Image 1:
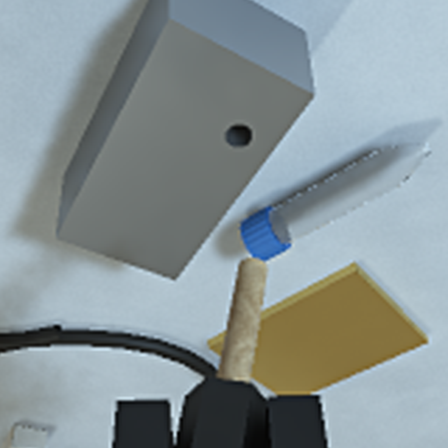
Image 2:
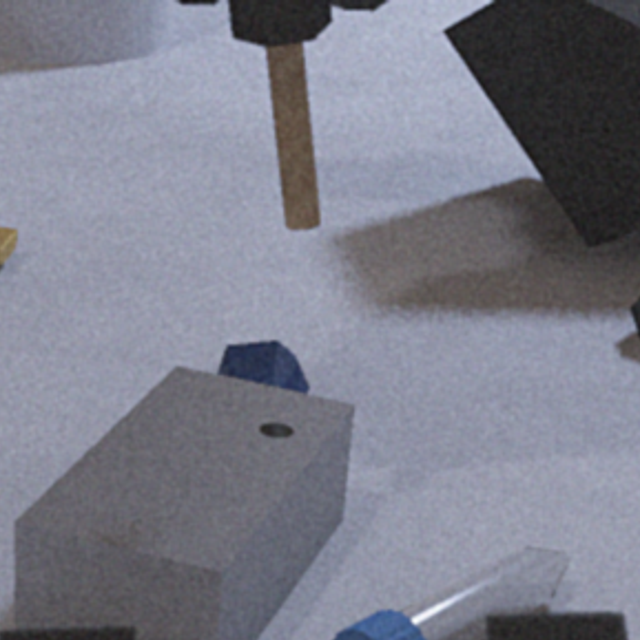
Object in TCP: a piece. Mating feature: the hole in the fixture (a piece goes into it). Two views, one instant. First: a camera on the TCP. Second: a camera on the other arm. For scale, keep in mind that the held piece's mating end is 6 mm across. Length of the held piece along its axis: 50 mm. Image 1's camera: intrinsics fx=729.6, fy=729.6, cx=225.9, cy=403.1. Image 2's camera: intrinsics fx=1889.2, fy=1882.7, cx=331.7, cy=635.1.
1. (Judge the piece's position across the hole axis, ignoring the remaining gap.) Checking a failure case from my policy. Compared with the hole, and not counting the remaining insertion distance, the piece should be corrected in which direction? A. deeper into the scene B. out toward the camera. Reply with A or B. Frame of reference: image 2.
A
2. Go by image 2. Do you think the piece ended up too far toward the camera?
Yes
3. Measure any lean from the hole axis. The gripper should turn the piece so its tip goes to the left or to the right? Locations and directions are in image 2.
So the tip goes to the left.
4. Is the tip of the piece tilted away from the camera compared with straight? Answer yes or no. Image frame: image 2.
yes
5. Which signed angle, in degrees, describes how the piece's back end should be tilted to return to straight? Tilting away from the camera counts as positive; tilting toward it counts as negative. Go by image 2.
+3°
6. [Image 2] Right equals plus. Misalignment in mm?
1.7 mm
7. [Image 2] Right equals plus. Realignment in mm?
-1.7 mm
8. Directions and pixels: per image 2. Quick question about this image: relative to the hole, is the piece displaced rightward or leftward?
It's displaced rightward.
